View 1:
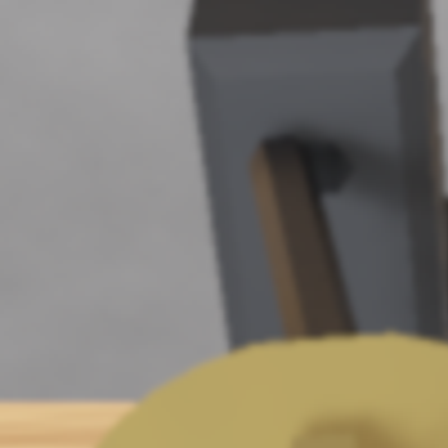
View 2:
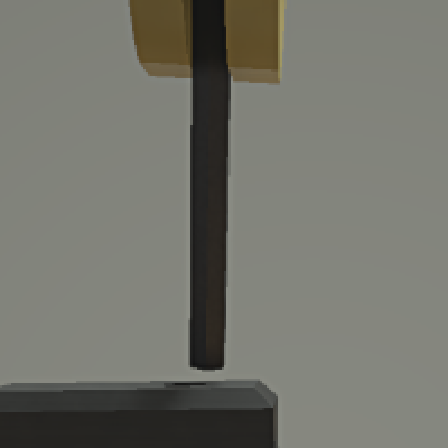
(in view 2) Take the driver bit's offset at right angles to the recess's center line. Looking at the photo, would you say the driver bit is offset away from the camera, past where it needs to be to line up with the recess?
Yes
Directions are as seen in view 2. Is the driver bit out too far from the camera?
Yes
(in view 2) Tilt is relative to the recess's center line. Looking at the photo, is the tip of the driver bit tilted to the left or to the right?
To the left.
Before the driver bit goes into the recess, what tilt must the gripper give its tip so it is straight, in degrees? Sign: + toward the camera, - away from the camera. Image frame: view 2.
+11°
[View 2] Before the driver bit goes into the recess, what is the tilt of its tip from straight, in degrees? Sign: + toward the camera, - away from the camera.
-11°
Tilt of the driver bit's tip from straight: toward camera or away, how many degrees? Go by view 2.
Away, 11°
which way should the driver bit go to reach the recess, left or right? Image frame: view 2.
left
